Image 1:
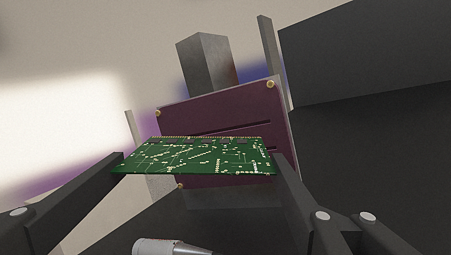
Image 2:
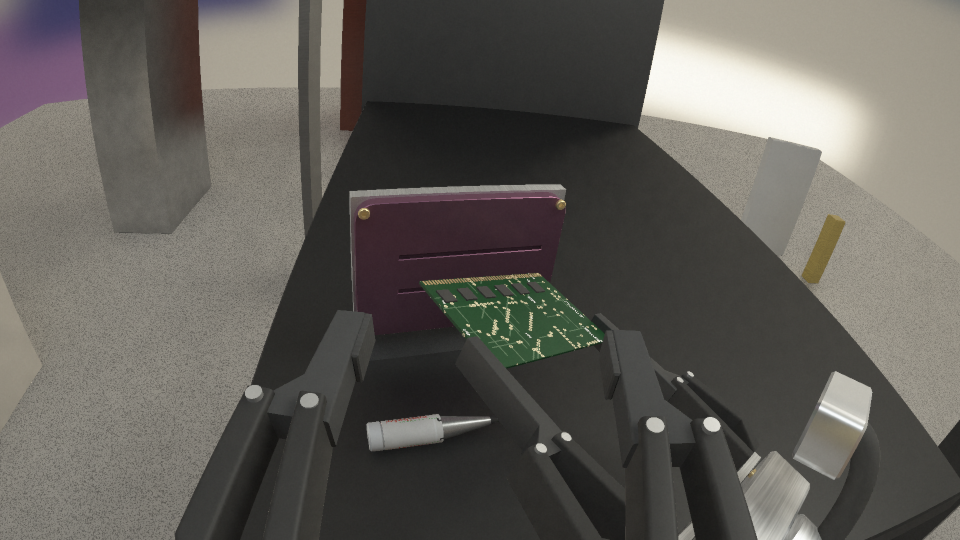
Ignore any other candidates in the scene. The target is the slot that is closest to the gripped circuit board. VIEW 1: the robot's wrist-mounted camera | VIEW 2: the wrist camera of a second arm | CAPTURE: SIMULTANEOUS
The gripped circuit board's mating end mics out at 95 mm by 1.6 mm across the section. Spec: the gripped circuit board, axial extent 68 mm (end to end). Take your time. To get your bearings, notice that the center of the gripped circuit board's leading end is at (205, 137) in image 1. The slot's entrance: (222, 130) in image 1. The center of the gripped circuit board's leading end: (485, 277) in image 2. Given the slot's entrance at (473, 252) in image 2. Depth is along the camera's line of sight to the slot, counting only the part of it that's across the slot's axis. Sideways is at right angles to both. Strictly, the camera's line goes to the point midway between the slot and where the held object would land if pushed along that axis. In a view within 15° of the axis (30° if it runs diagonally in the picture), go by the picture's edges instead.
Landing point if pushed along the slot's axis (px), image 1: (219, 128)
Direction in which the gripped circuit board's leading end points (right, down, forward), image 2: [-0.57, -0.58, 0.58]
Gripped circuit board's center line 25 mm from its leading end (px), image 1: (202, 147)

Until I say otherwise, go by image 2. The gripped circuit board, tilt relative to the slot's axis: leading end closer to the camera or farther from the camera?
Closer

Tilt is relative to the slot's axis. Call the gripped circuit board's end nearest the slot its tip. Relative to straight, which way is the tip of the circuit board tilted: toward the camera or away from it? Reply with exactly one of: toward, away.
toward

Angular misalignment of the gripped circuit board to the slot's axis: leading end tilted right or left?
Left
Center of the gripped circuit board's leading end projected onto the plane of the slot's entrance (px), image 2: (469, 249)
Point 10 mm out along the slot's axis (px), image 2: (478, 260)

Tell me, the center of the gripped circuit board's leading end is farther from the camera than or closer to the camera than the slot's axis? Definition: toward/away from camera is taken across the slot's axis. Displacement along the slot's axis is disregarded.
Closer

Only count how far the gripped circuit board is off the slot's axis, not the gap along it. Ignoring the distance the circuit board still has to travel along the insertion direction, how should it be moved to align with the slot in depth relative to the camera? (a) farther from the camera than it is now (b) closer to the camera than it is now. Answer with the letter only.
a

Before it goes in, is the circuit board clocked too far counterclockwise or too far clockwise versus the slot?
clockwise
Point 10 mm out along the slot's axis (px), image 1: (218, 132)
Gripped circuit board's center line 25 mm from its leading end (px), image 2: (510, 303)
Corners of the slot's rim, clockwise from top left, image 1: (183, 136), (268, 119), (269, 123), (184, 138)
